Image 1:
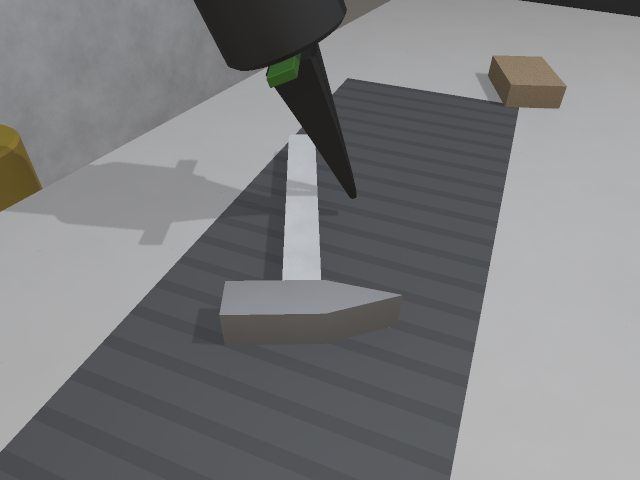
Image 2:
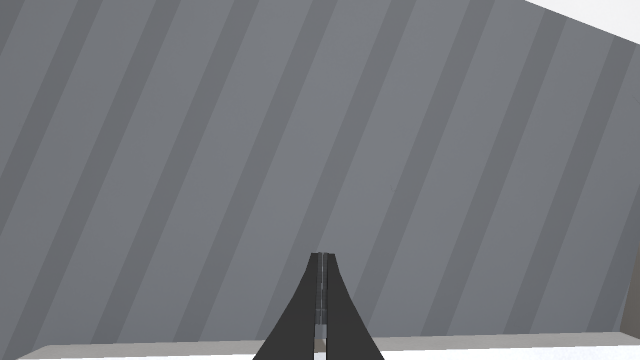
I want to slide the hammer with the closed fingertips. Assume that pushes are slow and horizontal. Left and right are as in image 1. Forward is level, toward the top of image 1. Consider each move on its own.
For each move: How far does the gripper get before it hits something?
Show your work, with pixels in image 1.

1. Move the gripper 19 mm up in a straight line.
Path of the gripper's tip: [354, 196] to [355, 175]
Height above the table: 19 mm to 38 mm
Nothing is in the way.
Answer: All the way

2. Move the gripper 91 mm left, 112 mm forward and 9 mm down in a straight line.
Path of the gripper's tip: [354, 196] to [253, 136]
Height above the table: 19 mm to 10 mm
After 39 mm, a finger hits the hammer at [316, 176].
Answer: About 39 mm

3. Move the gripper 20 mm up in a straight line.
Path of the gripper's tip: [354, 196] to [355, 174]
Height above the table: 19 mm to 39 mm
Nothing is in the way.
Answer: All the way
